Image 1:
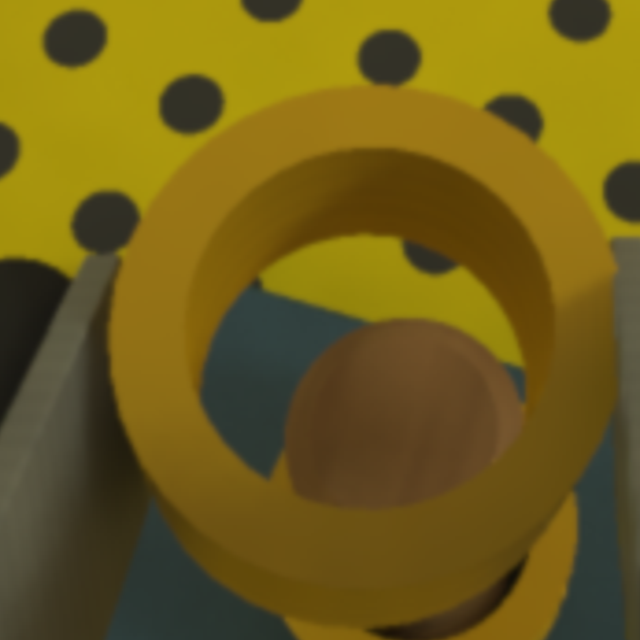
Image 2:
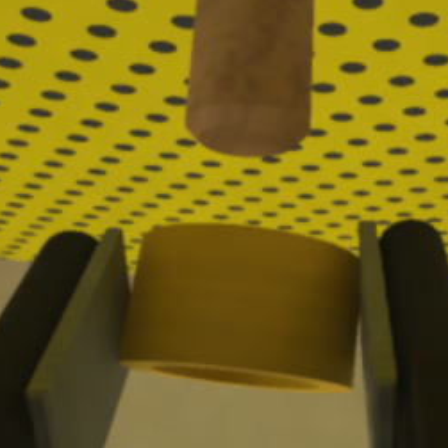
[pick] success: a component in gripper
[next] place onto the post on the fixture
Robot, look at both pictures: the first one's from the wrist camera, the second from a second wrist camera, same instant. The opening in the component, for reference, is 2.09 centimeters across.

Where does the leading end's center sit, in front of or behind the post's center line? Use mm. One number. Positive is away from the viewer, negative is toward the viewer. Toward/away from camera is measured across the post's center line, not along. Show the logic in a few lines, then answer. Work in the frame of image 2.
Image 2: leading end at (253, 252), post at (247, 141)
Image 1: leading end at (364, 390), post at (404, 428)
Let g be the gap along the axis, d the offset away from image 2's camera, and s the offset to the right in image 2
s ≈ 1.7 mm
In image 2 it looks 14.5 mm out along the axis: 0.94 g + 0.35 d = 14.5
In image 1 it looks 2.8 mm out along the axis: 0.23 g + 0.93 d + 0.28 s = 2.8
Solving: g = 16.0 mm, d = -1.4 mm
=> -1.4
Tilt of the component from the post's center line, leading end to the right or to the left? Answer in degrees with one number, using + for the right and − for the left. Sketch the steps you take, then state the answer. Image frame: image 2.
Leading end at (253, 252)
10 mm back along its center line: (242, 330)
If it were straight, that would be at (249, 330)
The difference has a component of 6.7 px to the left
At about 7.95 px/mm, that's 6.7 / 7.95 = 0.8 mm
Its tail end leans asin(0.8 / 10) = 5° that way, so its leading end points to the right
=> 5
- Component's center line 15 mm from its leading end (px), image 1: (372, 323)
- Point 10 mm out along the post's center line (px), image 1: (398, 394)
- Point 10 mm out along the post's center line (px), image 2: (242, 210)
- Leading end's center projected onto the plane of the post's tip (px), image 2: (259, 138)
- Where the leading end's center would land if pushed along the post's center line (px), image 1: (377, 445)
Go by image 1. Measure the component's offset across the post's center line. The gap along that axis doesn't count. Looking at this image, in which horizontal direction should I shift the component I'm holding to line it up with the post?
To the right.
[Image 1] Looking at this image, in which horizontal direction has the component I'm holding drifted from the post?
To the left.
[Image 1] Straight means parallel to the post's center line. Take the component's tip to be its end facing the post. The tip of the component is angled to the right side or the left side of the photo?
It is angled to the left side.
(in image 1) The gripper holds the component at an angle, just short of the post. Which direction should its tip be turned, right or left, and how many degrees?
Right, 5 degrees
